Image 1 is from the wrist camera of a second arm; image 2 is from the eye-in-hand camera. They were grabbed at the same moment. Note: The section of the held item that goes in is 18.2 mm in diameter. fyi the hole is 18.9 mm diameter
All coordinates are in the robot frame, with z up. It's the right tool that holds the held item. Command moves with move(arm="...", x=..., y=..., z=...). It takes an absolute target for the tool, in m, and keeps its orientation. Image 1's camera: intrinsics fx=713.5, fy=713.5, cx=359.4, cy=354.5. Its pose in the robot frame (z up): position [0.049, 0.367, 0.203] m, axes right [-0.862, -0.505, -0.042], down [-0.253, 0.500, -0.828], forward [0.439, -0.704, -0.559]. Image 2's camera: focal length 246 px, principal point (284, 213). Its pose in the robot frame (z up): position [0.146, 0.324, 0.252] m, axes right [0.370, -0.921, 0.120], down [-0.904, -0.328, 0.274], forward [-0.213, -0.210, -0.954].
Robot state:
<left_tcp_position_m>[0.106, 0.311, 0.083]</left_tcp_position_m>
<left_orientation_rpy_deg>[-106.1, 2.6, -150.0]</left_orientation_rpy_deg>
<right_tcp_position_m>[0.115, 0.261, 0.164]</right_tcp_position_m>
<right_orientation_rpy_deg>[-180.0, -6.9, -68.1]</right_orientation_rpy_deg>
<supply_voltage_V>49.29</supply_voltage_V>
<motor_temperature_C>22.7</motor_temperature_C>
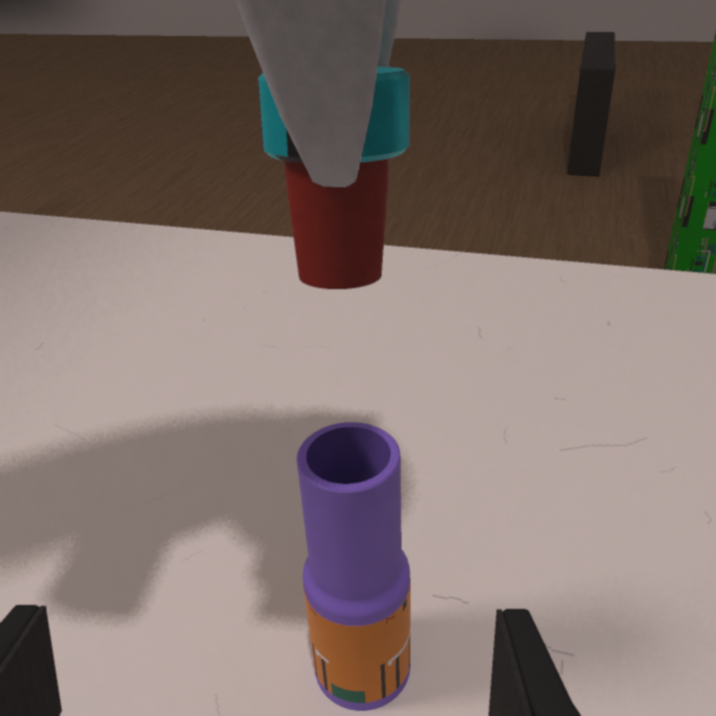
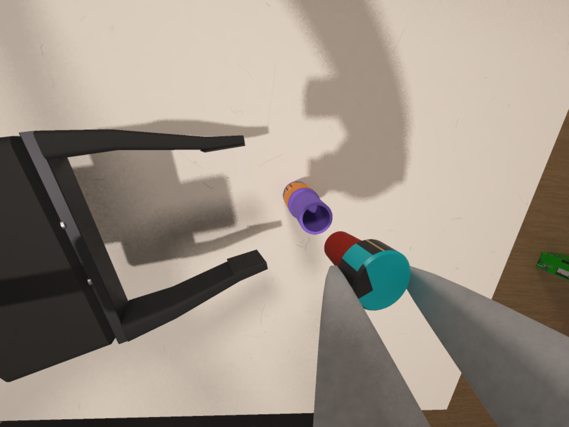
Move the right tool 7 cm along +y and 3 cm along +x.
move(arm="right", x=0.145, y=0.331, z=0.164)
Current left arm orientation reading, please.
[-106.1, 2.6, -150.0]
